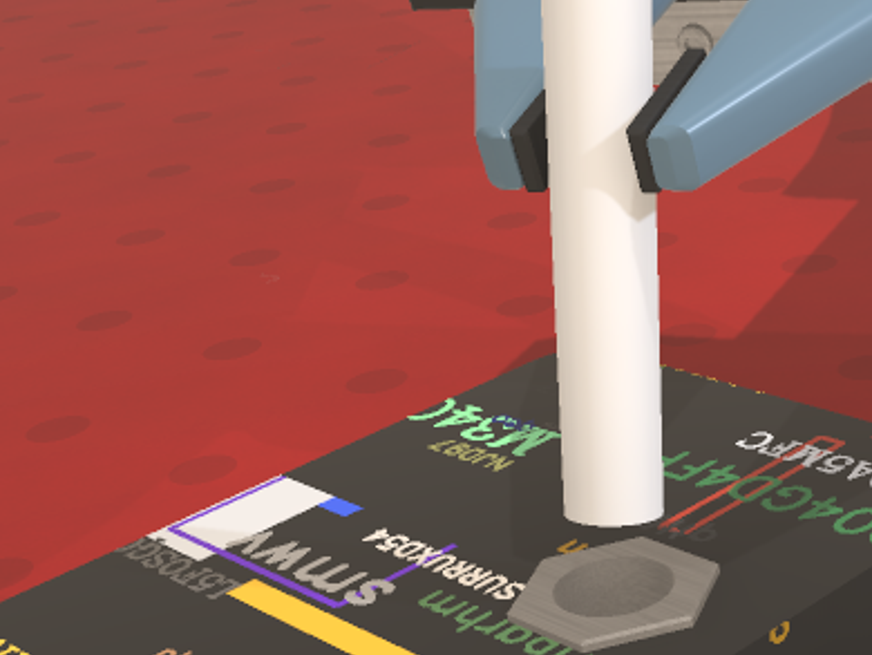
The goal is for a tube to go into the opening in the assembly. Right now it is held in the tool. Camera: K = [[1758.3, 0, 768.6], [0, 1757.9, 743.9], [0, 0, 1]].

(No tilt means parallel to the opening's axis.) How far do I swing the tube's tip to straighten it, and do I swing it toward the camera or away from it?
11°, away from the camera
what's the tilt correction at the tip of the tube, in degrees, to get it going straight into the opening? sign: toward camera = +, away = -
-11°
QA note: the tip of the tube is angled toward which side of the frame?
Left
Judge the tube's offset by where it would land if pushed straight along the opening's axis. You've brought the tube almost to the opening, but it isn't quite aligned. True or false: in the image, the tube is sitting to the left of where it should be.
False
